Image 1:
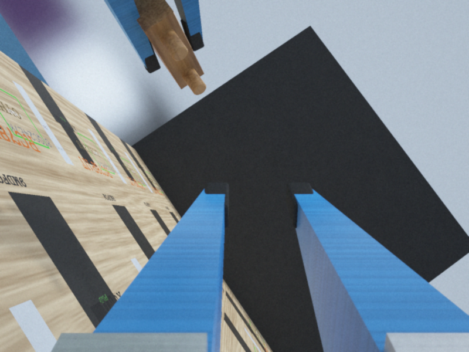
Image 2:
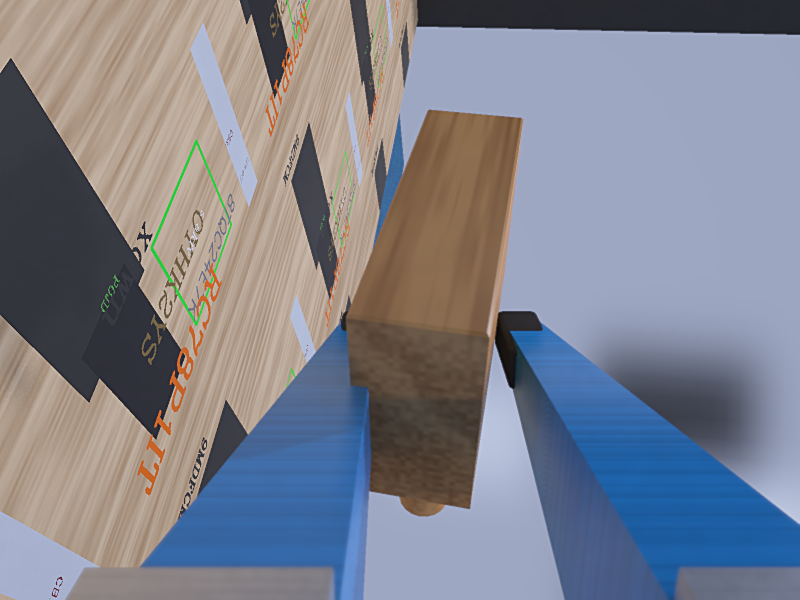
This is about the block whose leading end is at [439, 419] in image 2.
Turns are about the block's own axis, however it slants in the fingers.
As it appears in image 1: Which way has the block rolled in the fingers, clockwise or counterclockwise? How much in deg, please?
counterclockwise, 11.6°
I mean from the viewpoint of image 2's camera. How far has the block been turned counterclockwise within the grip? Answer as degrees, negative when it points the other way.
-11.6
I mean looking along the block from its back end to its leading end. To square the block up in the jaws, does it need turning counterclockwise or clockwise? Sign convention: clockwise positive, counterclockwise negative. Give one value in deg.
-11.6
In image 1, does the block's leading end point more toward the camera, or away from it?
toward
